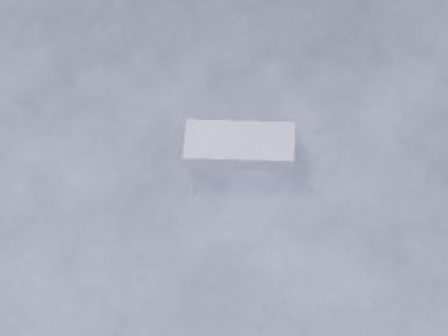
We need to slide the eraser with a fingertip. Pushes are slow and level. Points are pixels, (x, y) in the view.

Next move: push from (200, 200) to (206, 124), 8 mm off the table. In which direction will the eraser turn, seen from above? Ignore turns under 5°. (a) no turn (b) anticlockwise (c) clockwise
c

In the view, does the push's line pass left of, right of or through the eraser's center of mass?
Left of it

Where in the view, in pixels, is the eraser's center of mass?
(239, 145)

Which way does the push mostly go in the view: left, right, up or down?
up
